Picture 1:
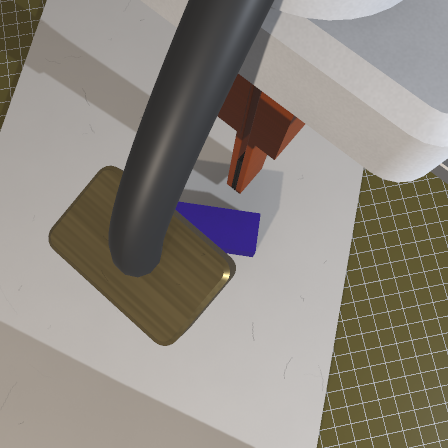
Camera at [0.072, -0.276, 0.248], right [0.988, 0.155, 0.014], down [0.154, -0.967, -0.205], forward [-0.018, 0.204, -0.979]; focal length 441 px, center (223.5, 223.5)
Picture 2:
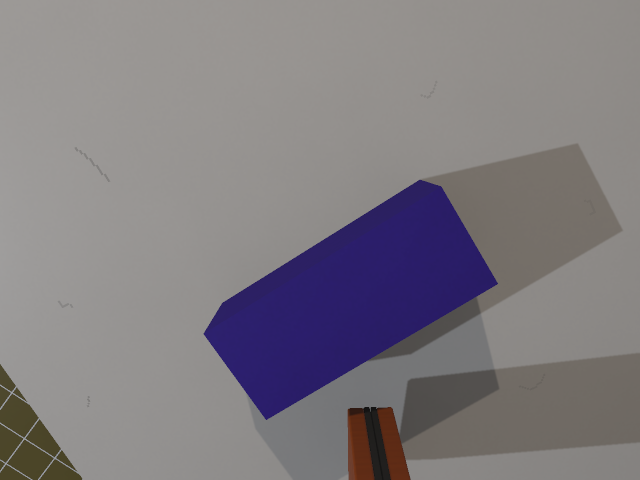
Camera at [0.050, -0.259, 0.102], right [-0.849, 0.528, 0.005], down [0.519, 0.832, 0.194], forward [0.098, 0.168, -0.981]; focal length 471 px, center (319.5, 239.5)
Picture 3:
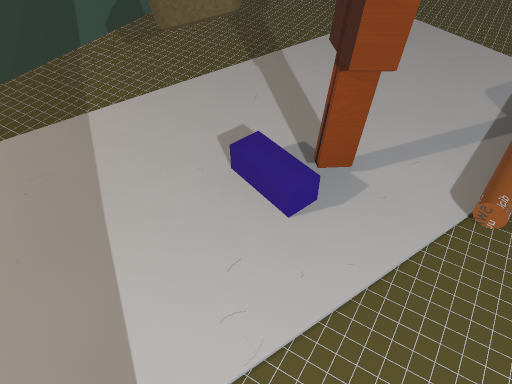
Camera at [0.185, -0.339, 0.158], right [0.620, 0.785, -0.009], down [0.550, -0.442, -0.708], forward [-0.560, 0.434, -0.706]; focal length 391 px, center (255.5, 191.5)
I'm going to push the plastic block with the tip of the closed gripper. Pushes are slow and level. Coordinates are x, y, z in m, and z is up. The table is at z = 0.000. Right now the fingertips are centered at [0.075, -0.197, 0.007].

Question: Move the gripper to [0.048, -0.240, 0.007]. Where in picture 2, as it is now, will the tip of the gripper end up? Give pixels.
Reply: [375, 222]

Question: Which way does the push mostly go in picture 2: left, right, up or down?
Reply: up

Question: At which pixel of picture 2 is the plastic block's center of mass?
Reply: [346, 294]

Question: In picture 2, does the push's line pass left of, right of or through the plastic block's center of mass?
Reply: Right of it

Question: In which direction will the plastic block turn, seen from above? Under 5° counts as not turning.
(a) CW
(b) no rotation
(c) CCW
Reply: c
